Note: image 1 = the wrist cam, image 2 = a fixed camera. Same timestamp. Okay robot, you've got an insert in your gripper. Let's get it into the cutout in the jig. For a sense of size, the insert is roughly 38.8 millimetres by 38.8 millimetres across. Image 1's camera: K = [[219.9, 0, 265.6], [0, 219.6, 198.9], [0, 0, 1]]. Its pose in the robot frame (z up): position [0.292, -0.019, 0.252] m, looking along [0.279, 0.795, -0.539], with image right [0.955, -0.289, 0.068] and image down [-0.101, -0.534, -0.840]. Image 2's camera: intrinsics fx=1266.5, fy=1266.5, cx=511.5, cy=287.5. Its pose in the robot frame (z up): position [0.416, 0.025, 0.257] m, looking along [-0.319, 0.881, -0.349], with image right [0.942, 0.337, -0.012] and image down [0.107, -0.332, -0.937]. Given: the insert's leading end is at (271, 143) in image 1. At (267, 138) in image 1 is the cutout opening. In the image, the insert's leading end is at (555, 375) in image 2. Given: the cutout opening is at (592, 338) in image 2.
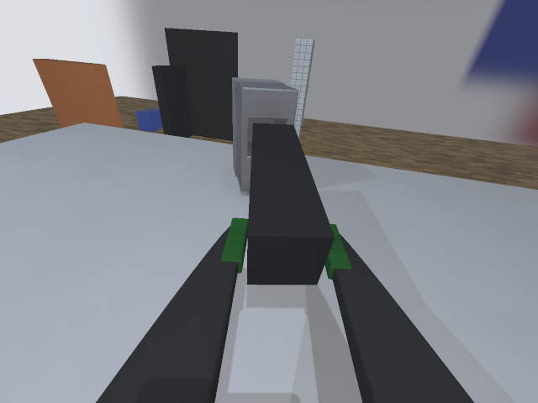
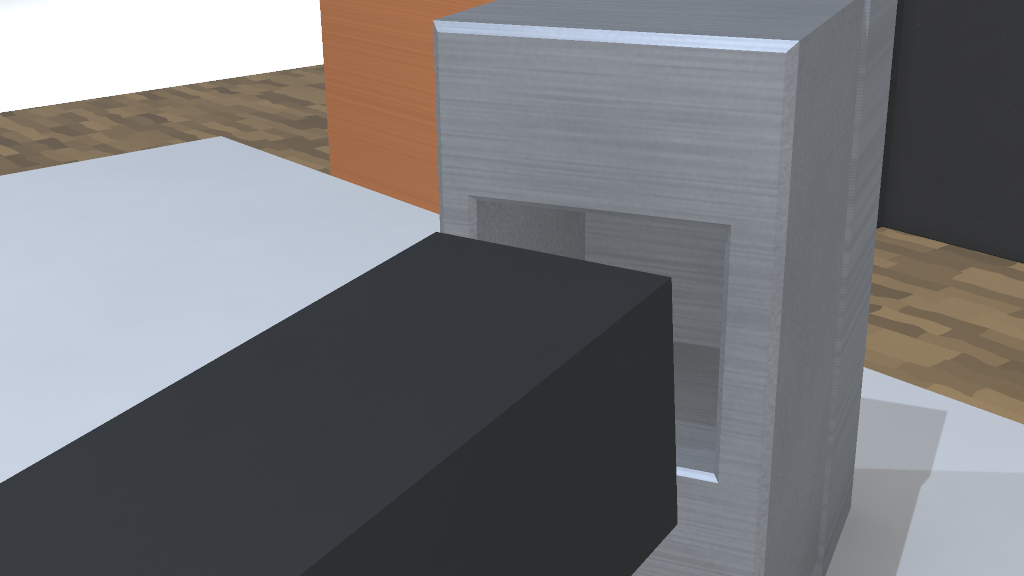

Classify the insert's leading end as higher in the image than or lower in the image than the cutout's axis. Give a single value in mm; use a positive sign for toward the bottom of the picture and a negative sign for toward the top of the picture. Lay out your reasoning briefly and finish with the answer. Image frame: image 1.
Tip at (271, 143), cutout at (267, 138)
Gap along the axis ≈ 17.6 mm
Pushed straight in, it lands at (267, 137)
Its miss has a component of 0.9 px toward the top of the picture
Scale that way ≈ 0.92 px/mm
Offset = 0.9 / 0.92 = 1.0 mm
Answer: -1.0
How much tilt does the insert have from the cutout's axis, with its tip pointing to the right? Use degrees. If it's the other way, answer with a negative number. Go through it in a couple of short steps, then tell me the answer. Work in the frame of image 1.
Tip at (271, 143)
50 mm back along its center line: (274, 168)
If it were straight, that would be at (286, 163)
The difference has a component of 11.1 px to the left
At about 1.18 px/mm, that's 11.1 / 1.18 = 9.4 mm
Its rear end leans asin(9.4 / 50) = 11° that way, so its tip points to the right
Answer: 11
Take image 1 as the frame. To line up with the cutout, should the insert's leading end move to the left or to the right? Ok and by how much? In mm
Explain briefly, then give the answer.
Tip at (271, 143), cutout at (267, 138)
Gap along the axis ≈ 17.6 mm
Pushed straight in, it lands at (267, 137)
Its miss has a component of 0.8 px to the right
Scale that way ≈ 0.91 px/mm
Offset = 0.8 / 0.91 = 0.9 mm
Answer: Left, 0.9 mm
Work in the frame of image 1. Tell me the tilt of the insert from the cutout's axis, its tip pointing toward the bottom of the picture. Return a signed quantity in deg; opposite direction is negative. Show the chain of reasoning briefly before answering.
Tip at (271, 143)
50 mm back along its center line: (274, 168)
If it were straight, that would be at (286, 163)
The difference has a component of 4.6 px toward the bottom of the picture
At about 1.12 px/mm, that's 4.6 / 1.12 = 4.1 mm
Its rear end leans asin(4.1 / 50) = 5° that way, so its tip points toward the top of the picture
Answer: -5
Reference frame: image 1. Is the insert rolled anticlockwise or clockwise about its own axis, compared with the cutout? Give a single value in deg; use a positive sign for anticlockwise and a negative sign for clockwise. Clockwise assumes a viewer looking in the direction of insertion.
1
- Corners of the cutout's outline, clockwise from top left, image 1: (248, 118), (287, 119), (283, 156), (247, 156)
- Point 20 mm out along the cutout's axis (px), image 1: (271, 144)
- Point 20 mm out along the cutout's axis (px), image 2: (544, 388)
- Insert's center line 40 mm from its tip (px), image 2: (379, 517)
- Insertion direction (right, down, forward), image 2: [0.40, -0.32, 0.86]
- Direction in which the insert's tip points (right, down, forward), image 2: [0.56, -0.38, 0.73]
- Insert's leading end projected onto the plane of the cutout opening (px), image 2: (597, 333)
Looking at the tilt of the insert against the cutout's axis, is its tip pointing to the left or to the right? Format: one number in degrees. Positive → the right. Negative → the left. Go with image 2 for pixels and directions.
10
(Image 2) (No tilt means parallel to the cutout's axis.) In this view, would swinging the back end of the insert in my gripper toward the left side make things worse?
Yes
